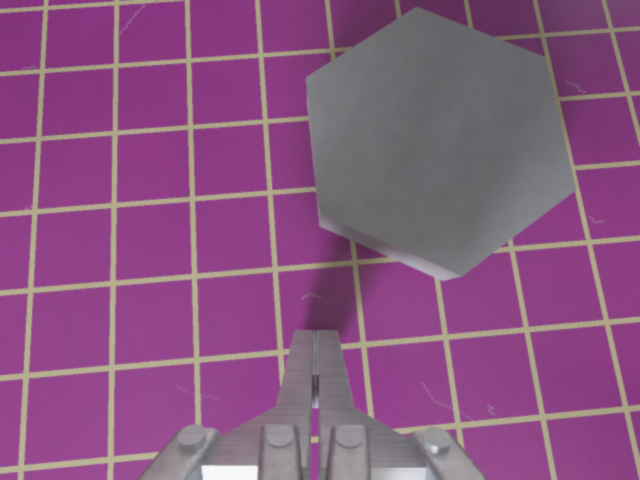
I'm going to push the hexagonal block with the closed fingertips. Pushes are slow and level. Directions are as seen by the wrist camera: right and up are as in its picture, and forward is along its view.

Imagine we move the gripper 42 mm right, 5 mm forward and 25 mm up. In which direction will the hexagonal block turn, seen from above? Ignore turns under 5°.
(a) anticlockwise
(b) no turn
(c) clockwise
a

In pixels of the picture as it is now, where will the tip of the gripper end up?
(460, 253)

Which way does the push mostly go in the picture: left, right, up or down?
right
